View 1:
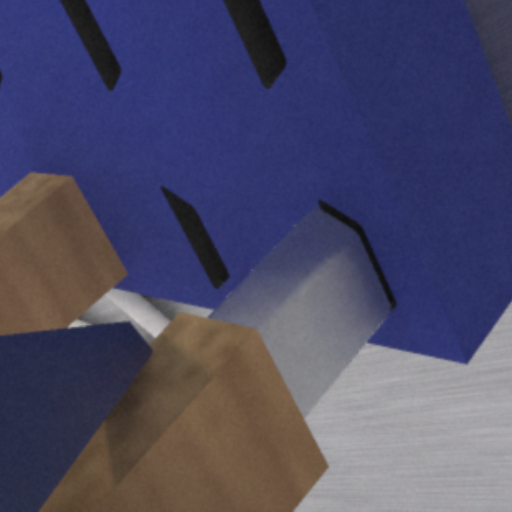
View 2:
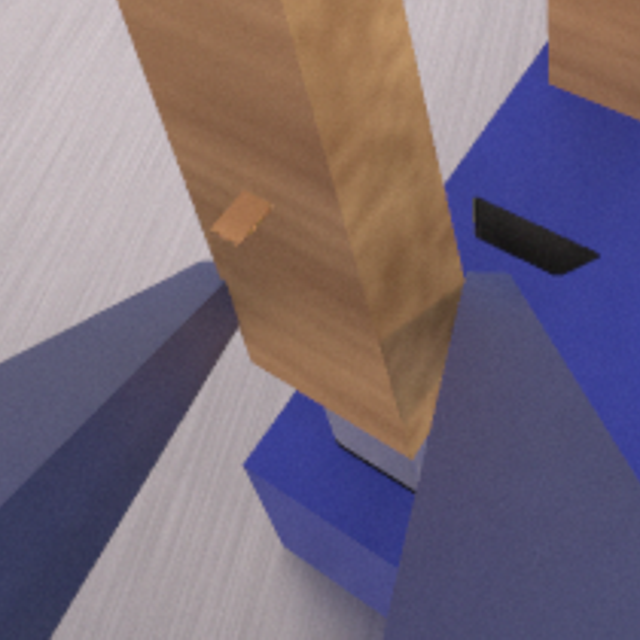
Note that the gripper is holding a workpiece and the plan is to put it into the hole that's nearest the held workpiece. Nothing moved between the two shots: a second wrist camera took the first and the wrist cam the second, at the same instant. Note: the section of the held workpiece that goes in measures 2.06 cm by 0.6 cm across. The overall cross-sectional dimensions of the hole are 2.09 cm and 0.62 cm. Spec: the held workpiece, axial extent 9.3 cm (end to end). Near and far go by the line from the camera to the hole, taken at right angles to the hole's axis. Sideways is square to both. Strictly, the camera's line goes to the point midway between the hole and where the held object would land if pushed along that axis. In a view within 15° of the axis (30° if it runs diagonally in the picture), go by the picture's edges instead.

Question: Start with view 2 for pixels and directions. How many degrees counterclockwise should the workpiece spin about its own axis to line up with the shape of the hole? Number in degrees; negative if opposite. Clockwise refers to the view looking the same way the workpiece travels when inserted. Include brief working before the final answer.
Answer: Across its tip, its midline runs from [378, 467] to [404, 427]
Matched to the hole, that would run from [378, 467] to [404, 427]
So it's rolled about 0°
So: 0
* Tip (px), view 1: [358, 268]
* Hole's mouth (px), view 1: [362, 263]
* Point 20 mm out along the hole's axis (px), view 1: [272, 367]
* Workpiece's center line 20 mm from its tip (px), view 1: [267, 373]
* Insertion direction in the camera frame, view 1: [0.59, -0.54, 0.60]
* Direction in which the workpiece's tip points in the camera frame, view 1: [0.59, -0.54, 0.60]
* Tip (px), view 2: [391, 447]
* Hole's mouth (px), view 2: [393, 450]
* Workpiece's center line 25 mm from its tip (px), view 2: [361, 345]
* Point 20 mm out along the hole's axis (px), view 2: [370, 371]
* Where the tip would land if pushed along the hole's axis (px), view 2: [392, 450]
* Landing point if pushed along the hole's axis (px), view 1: [362, 263]
